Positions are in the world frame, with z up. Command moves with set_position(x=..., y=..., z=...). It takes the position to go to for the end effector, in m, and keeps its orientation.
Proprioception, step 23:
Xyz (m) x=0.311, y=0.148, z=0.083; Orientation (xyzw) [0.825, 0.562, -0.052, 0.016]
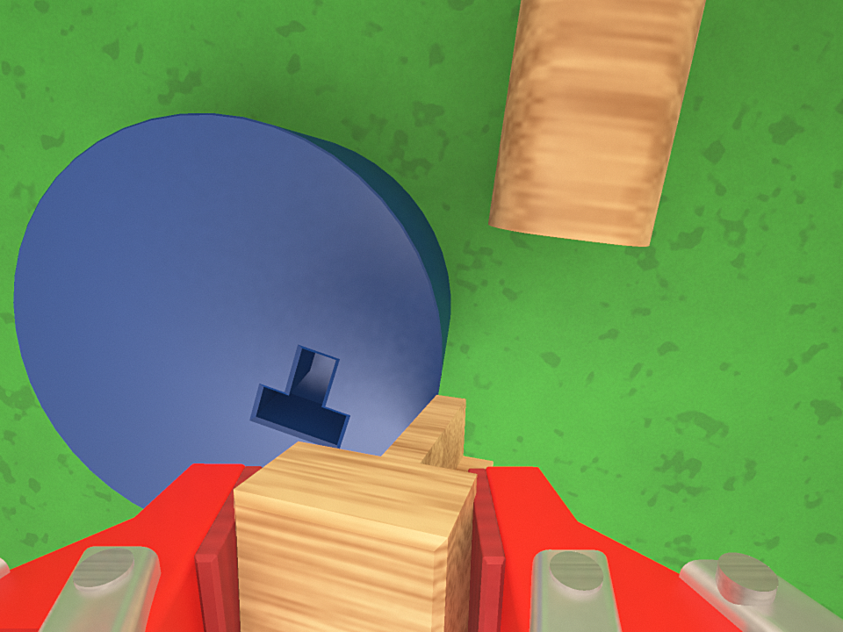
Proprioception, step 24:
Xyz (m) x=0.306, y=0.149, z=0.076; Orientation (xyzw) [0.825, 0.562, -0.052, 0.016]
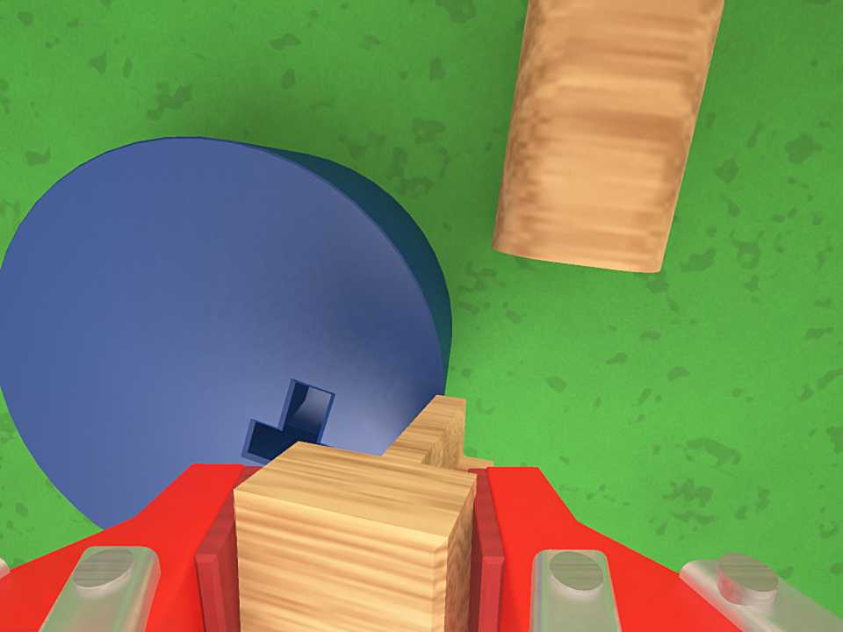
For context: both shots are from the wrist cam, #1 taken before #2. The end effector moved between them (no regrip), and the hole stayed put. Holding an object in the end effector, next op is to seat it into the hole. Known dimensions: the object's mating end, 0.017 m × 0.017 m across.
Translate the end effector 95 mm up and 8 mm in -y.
set_position(x=0.306, y=0.141, z=0.171)
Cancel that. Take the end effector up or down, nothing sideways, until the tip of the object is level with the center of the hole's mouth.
set_position(x=0.306, y=0.149, z=0.073)
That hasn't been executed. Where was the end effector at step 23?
x=0.311, y=0.148, z=0.083
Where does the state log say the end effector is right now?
x=0.306, y=0.149, z=0.076
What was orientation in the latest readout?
[0.825, 0.562, -0.052, 0.016]
